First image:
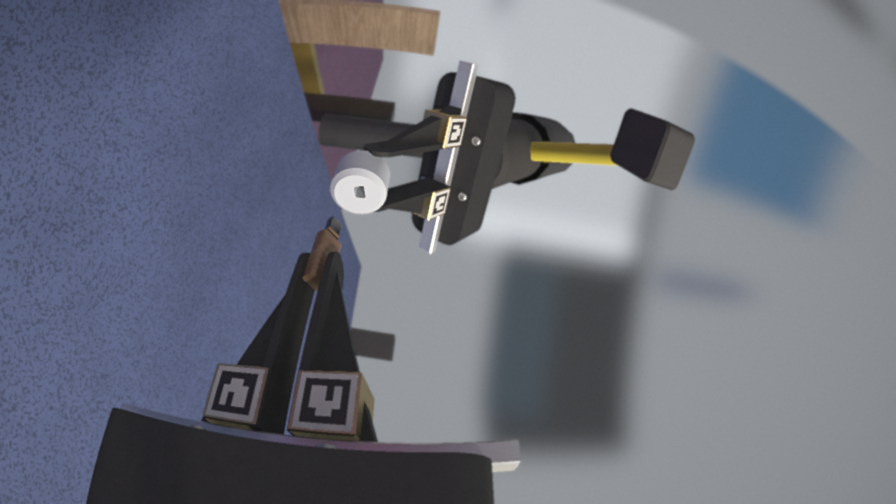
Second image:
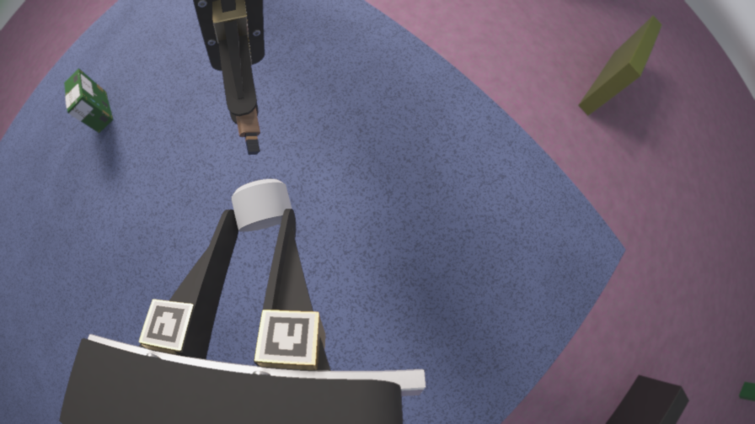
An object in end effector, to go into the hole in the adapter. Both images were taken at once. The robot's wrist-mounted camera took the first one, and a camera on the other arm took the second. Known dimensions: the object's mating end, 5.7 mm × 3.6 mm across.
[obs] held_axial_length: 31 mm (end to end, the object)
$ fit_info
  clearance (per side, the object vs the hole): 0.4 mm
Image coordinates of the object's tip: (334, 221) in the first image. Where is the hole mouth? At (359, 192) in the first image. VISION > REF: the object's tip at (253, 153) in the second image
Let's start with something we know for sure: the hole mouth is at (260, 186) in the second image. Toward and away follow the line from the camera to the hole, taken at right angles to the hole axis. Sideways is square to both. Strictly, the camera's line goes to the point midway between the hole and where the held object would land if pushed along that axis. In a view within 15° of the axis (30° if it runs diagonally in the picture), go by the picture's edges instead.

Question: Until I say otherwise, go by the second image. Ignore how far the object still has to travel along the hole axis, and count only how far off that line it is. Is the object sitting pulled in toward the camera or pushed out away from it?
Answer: Pushed out away from the camera, 7 mm.
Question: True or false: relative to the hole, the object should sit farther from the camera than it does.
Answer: False
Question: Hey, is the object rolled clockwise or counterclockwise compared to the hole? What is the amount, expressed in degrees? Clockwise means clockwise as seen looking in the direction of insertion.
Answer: 29 deg counterclockwise
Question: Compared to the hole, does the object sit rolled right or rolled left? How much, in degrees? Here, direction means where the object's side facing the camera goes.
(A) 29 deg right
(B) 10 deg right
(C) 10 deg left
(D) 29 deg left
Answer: A
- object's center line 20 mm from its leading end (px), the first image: (323, 260)
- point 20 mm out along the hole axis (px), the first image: (351, 224)
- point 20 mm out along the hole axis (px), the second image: (251, 143)
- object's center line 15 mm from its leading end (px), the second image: (248, 124)
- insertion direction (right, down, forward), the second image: [0.29, 0.95, -0.10]
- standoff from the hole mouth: 18 mm
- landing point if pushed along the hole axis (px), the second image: (261, 190)
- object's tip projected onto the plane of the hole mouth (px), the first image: (343, 193)
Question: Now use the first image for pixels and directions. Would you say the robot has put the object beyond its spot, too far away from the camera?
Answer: Yes
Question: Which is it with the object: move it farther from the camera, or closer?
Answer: Move it closer to the camera, 3 mm.
